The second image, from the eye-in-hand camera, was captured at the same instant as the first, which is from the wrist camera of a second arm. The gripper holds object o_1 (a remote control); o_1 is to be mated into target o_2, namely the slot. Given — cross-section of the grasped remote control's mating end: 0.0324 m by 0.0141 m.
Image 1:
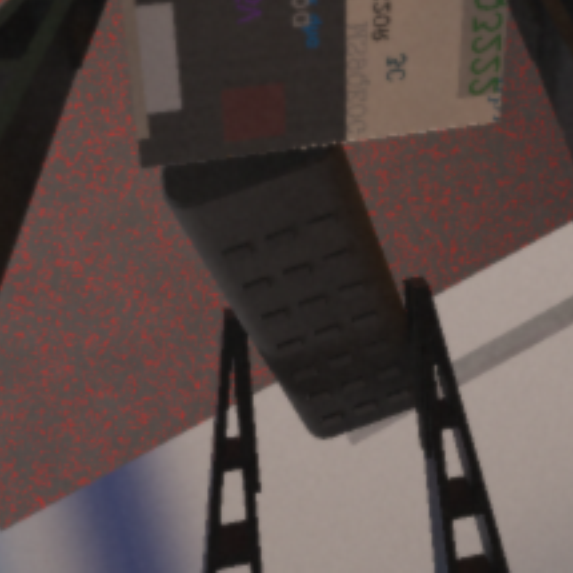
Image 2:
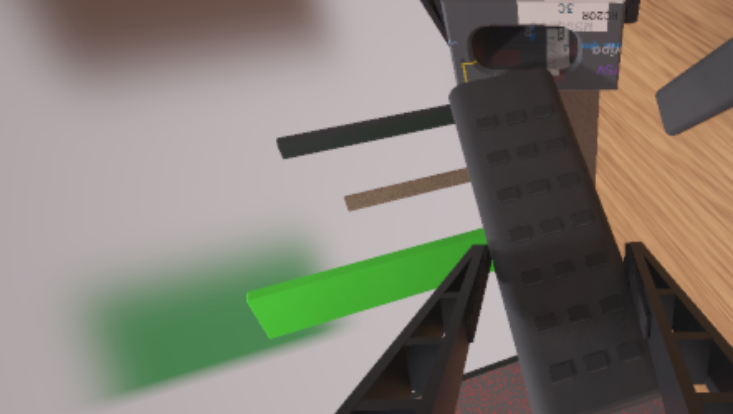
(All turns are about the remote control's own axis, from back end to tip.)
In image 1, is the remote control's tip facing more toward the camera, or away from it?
Toward
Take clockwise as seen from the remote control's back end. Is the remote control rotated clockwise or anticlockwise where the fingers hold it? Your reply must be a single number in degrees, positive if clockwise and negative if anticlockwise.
2
